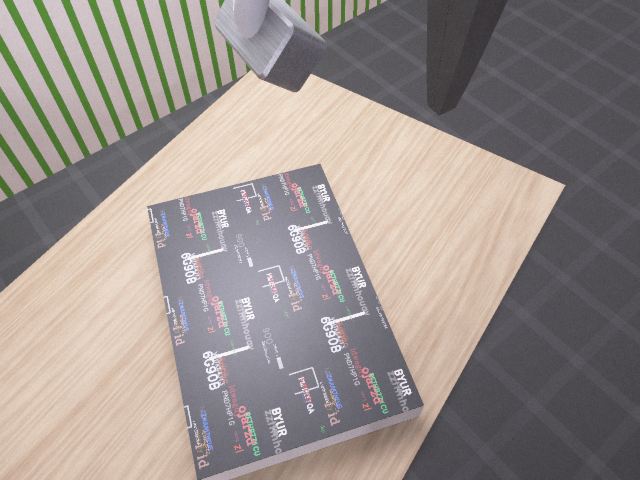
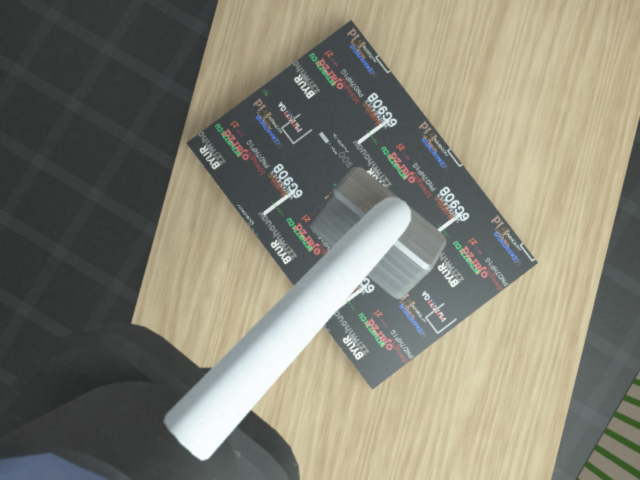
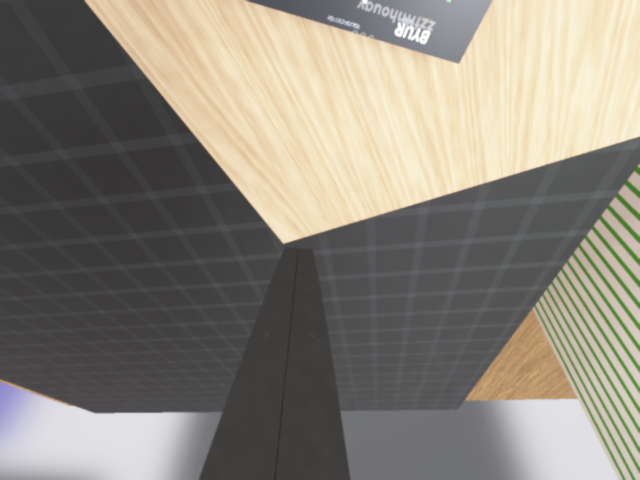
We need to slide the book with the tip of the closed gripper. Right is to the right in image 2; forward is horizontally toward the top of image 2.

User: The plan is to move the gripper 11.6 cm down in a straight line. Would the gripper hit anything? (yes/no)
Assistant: no
